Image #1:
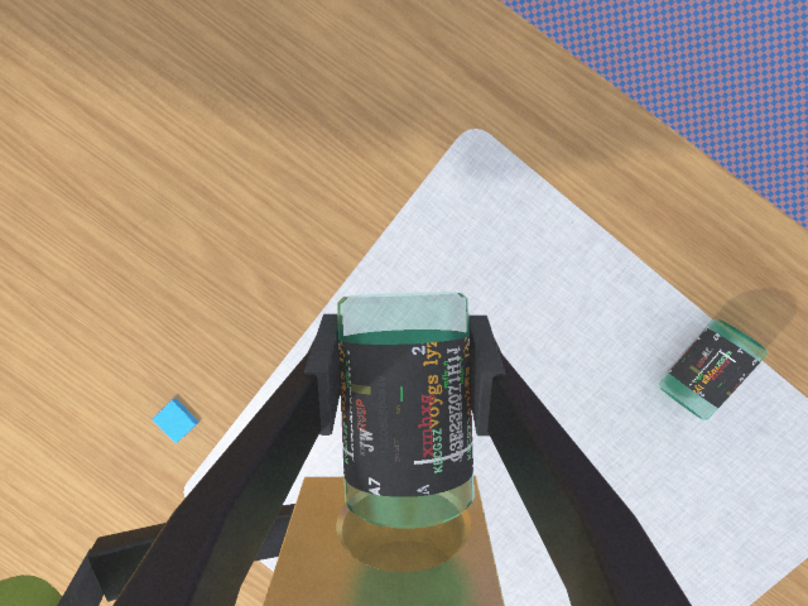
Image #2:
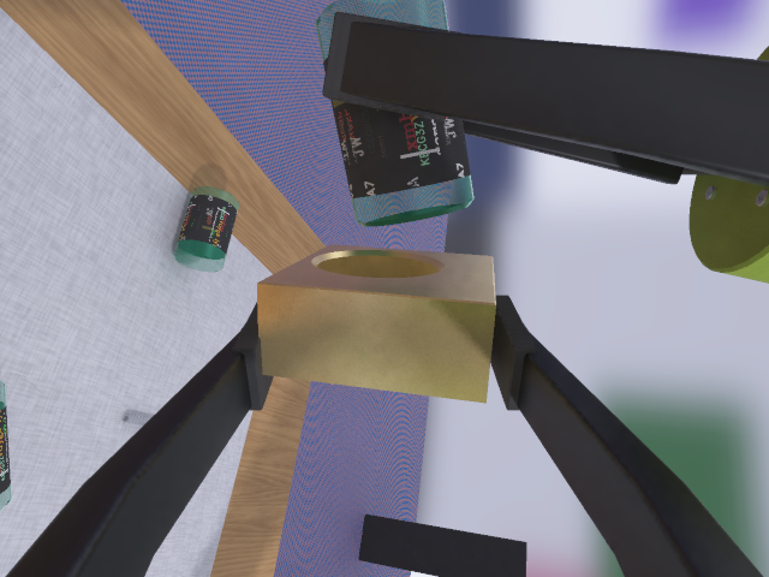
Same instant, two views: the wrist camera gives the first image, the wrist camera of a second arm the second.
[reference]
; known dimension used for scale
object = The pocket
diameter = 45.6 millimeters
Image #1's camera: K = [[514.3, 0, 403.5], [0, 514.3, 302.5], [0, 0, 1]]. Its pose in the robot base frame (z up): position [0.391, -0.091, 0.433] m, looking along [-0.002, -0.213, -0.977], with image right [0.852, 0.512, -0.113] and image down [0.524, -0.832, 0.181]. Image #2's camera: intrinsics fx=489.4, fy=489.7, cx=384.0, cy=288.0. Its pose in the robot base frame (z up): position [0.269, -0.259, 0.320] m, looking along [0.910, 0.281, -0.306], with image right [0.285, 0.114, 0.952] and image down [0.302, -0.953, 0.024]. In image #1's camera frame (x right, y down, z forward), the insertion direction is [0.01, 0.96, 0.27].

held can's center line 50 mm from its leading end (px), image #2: [389, 69]
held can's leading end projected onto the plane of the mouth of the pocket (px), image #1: [410, 545]
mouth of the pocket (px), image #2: [378, 262]
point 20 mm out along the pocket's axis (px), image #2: [380, 208]
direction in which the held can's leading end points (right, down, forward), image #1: [0.03, 1.00, 0.04]
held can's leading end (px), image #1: [409, 500]
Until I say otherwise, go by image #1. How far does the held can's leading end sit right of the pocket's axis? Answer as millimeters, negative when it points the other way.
+2.2
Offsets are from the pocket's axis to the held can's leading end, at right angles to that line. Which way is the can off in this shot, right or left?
It's off to the right.
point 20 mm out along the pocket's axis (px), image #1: [402, 473]
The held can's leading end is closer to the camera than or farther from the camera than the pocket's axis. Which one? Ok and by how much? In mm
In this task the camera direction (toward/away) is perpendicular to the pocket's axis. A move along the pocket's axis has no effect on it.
closer, 12.7 mm
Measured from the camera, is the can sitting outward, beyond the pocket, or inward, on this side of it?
Inward
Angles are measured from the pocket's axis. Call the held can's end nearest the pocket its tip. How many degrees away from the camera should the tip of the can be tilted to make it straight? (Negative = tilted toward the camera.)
13°
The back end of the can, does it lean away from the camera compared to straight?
Yes
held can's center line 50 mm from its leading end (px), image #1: [404, 352]
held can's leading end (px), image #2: [415, 214]
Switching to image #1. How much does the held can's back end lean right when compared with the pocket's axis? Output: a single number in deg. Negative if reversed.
-1
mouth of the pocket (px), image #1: [403, 520]
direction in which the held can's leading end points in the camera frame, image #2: [0.19, 0.95, 0.23]
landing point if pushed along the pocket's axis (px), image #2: [412, 263]
